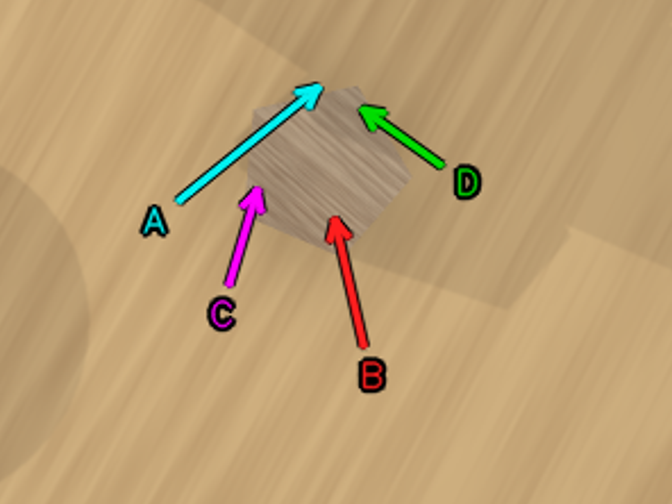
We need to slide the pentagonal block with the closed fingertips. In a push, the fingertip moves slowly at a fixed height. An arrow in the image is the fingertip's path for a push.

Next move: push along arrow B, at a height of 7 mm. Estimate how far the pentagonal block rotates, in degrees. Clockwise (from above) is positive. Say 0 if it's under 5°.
0
